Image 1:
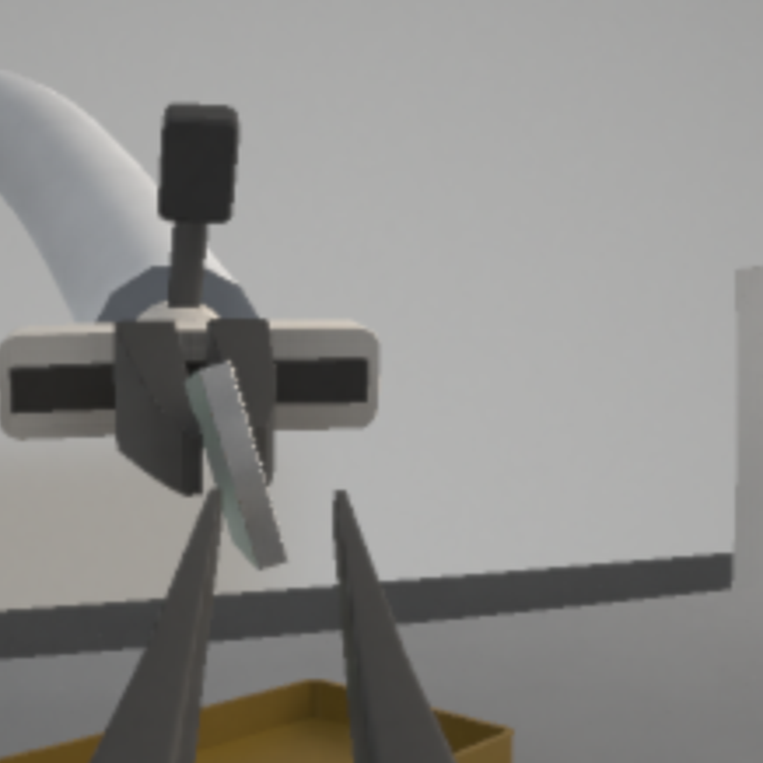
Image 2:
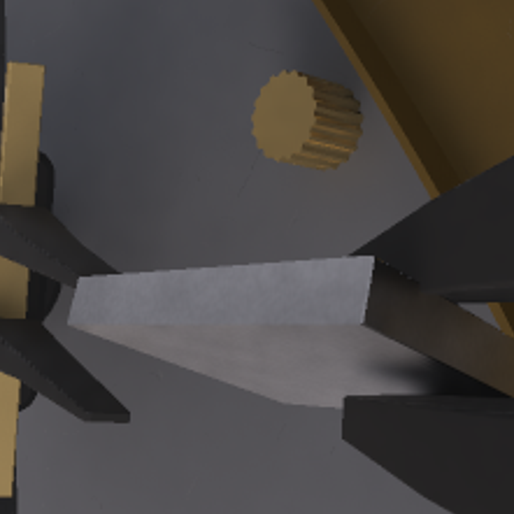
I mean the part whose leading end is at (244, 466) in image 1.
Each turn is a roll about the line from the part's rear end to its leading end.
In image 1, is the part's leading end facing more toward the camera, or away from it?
toward

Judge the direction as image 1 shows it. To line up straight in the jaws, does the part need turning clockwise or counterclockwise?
clockwise

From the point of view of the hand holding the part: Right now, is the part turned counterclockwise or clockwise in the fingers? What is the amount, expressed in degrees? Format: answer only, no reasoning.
15° clockwise
